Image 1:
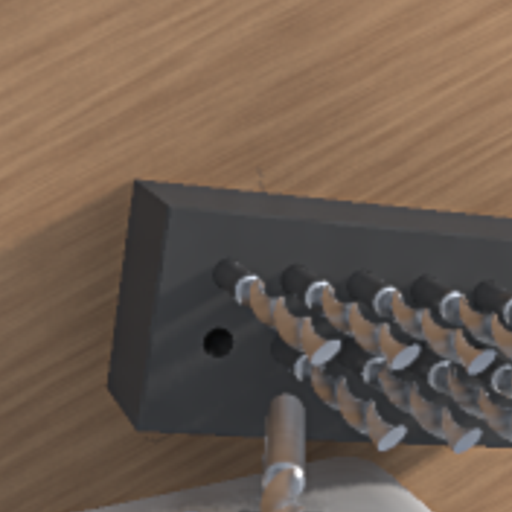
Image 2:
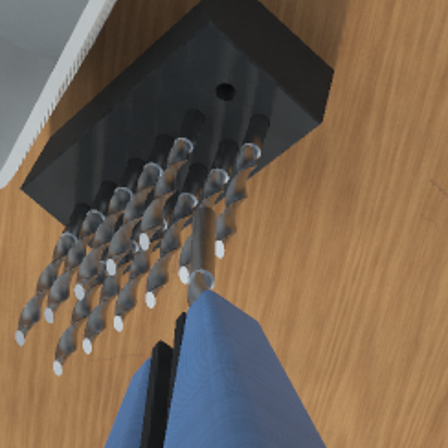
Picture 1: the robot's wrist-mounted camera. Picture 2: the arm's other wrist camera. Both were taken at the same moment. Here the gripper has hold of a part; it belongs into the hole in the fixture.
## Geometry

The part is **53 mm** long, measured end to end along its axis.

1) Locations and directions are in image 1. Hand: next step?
Tilt the part's rear end 18 degrees right, pivoting on its leading end. Move the part 0.35 cm right and 0.35 cm down in the image. Then push it straight in.
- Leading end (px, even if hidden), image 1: (285, 410)
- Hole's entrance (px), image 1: (218, 342)
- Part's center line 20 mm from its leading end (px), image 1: (283, 470)
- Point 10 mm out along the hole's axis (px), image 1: (238, 363)
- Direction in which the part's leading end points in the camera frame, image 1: [-0.02, -0.16, 0.99]
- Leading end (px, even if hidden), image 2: (205, 216)
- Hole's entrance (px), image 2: (225, 92)
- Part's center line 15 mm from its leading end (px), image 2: (202, 256)
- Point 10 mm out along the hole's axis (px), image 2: (215, 119)
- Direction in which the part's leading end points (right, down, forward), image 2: [0.01, -0.25, 0.97]
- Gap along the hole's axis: 4.07 cm
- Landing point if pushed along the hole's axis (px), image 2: (249, 90)
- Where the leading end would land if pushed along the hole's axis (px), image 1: (192, 320)
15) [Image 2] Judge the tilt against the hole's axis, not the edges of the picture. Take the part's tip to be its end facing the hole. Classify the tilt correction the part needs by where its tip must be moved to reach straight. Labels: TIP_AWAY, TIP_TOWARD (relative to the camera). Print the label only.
TIP_TOWARD
